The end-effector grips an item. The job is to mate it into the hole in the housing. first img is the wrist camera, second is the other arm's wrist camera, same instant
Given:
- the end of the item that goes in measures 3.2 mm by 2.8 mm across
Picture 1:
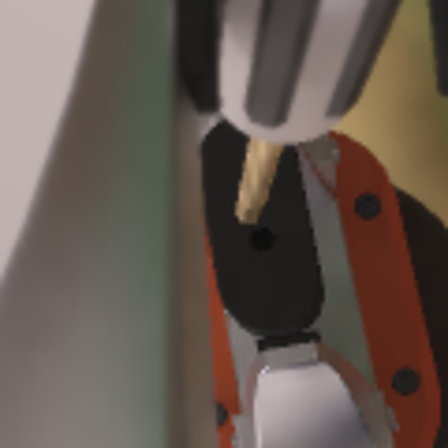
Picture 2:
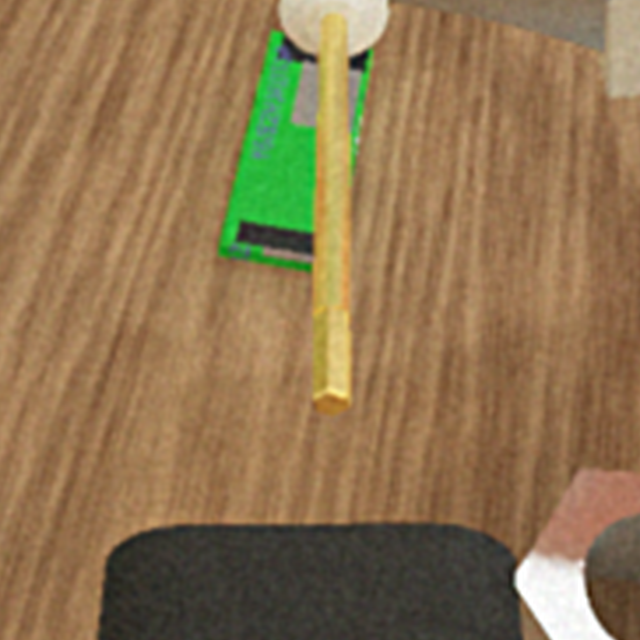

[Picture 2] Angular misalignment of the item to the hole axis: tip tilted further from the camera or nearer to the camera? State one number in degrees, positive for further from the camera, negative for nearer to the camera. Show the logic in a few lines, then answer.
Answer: Tip at (330, 404)
50 mm back along its center line: (333, 70)
If it were straight, that would be at (332, 26)
The difference has a component of 42.6 px further from the camera
At about 7.46 px/mm, that's 42.6 / 7.46 = 5.7 mm
Its rear end leans asin(5.7 / 50) = 7° that way, so its tip points nearer to the camera
Answer: -7

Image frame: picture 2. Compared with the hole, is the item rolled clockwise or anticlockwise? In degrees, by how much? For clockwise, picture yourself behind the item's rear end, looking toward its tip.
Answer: Hard to tell from this view: somewhere between 19° clockwise and 17° anticlockwise. A closer look or another angle would help.
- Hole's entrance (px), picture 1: (262, 239)
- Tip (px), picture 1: (248, 212)
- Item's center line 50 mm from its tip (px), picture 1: (273, 112)
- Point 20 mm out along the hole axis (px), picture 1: (252, 214)
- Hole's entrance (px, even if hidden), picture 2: (345, 572)
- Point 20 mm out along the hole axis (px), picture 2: (345, 362)
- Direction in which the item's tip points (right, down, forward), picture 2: [-0.01, 0.72, -0.70]
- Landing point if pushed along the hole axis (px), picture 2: (329, 568)
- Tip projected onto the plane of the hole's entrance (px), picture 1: (256, 231)

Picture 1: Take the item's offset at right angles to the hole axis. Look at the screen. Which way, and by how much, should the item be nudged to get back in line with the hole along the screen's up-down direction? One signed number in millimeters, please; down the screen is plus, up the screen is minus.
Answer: +1.0 mm

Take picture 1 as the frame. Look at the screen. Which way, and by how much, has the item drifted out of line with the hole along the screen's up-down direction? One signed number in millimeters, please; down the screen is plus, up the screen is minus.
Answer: -1.0 mm

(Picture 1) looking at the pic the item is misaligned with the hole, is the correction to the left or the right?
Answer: to the right

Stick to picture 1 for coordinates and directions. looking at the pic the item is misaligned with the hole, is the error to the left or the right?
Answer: to the left
